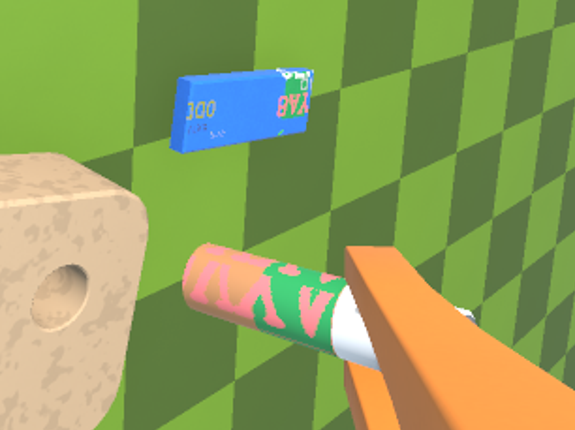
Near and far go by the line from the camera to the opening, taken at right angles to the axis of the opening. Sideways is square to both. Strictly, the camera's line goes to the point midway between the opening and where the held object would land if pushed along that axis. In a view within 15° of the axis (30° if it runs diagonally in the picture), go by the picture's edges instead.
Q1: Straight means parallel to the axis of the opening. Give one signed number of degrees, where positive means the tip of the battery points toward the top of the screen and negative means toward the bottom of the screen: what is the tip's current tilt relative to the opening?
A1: -11.6
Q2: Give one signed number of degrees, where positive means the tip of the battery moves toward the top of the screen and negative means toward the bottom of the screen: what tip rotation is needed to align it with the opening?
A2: 11.6
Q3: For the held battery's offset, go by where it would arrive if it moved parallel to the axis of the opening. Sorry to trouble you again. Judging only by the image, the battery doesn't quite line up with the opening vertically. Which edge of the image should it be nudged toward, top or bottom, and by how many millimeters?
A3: Bottom, 15 mm
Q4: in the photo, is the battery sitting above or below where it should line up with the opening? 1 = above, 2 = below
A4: 1
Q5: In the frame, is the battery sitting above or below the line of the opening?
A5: Above
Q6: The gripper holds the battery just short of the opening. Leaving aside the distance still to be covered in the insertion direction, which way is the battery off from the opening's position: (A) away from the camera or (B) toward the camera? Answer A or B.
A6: A
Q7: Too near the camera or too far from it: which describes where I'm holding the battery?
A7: Too far from it.
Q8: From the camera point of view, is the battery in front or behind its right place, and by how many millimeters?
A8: Behind, 6 mm
